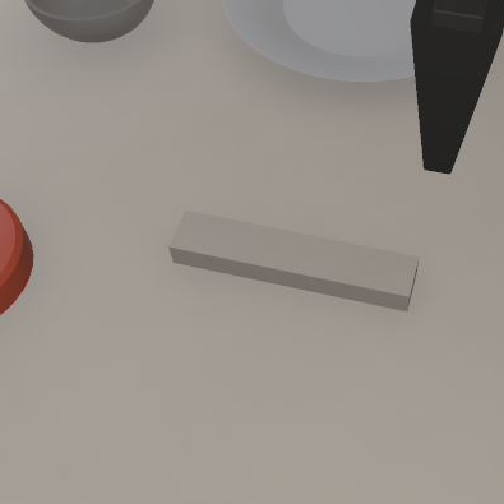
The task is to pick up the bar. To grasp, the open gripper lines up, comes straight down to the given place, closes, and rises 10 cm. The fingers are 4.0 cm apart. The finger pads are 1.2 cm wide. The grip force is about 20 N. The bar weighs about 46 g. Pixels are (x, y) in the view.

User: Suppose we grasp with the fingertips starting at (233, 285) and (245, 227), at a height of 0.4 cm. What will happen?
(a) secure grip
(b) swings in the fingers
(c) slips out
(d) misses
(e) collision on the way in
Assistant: a
